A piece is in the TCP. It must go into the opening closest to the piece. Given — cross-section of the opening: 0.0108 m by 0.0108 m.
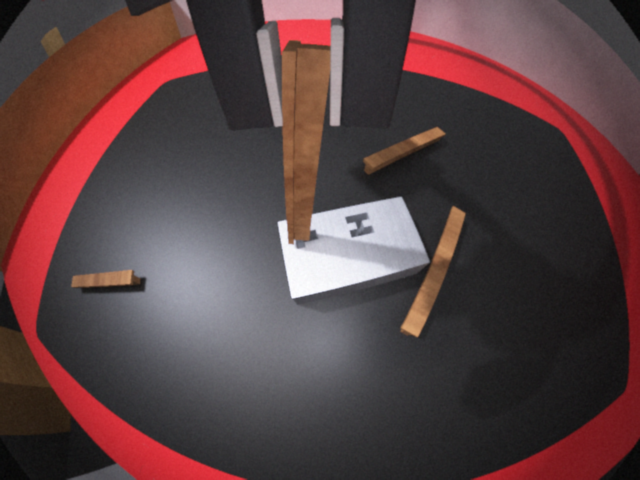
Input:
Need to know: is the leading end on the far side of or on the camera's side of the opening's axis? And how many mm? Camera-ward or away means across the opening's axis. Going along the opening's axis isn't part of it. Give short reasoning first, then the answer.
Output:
Leading end at (299, 235), opening at (306, 236)
Gap along the axis ≈ 3.1 mm
Pushed straight in, it lands at (299, 238)
Its miss has a component of 1.0 px towards the camera
Scale that way ≈ 1.84 px/mm
Offset = 1.0 / 1.84 = 0.5 mm
Answer: 0.5 mm to the camera's side
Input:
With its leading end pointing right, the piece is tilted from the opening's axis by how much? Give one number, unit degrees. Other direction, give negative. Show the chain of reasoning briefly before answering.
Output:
Leading end at (299, 235)
50 mm back along its center line: (302, 158)
If it were straight, that would be at (282, 162)
The difference has a component of 20.0 px right
At about 3.37 px/mm, that's 20.0 / 3.37 = 5.9 mm
Its rear end leans asin(5.9 / 50) = 7° that way, so its leading end points left
Answer: -7
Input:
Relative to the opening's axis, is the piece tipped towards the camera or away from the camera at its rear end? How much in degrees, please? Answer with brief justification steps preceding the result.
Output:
If it were straight, the piece would be seen about 27° from end-on
It's seen about 28° from end-on
Its rear end leans 28 - 27 = 1° away from the camera, so its leading end points towards the camera
Answer: 1° away
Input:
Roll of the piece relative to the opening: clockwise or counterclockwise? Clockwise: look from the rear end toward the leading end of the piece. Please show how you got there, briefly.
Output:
Across its leading end, its midline runs from (289, 235) to (309, 236)
Matched to the opening, that would run from (289, 237) to (309, 234)
So it's rolled about 15° clockwise
Answer: clockwise
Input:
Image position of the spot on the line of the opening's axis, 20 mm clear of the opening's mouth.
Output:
(302, 215)
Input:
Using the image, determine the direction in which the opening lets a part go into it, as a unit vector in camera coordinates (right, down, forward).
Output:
[0.02, 0.42, 0.91]
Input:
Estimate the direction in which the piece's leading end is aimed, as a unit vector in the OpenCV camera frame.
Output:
[-0.09, 0.45, 0.89]
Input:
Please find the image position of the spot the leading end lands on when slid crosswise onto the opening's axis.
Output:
(305, 233)
